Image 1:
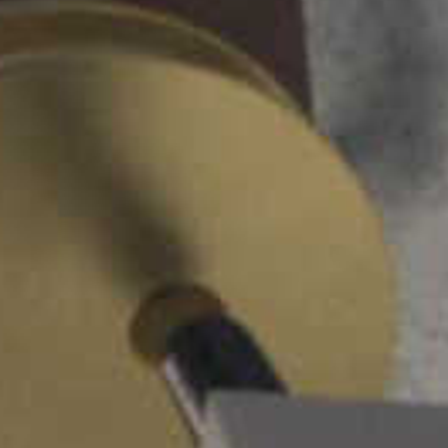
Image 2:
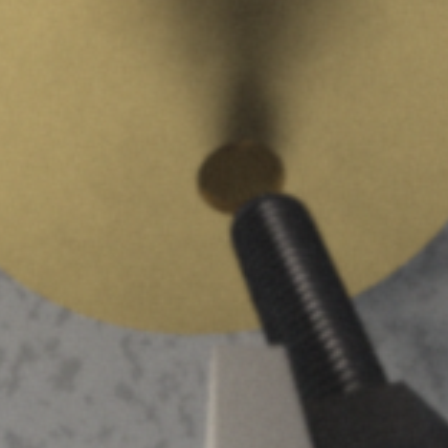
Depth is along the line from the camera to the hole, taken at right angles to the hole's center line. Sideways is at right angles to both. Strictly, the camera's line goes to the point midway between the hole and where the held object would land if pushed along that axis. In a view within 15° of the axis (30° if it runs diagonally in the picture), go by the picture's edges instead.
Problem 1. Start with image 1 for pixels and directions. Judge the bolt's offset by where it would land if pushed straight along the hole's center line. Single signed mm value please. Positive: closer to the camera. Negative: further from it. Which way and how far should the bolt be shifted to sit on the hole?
-2

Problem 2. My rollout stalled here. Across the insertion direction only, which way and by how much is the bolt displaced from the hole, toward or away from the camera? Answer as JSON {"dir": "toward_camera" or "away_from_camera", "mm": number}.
{"dir": "toward_camera", "mm": 2}

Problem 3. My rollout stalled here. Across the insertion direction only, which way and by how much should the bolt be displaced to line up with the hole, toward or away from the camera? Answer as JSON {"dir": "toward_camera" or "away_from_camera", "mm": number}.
{"dir": "away_from_camera", "mm": 2}

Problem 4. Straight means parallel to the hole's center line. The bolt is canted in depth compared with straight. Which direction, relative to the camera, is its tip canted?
Away from the camera

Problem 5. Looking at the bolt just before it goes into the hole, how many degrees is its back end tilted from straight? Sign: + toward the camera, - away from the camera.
+5°

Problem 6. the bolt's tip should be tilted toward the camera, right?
yes

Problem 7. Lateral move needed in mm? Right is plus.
-1 mm

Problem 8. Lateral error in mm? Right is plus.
1 mm

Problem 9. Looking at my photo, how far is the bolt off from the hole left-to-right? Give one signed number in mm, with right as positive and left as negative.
+1 mm
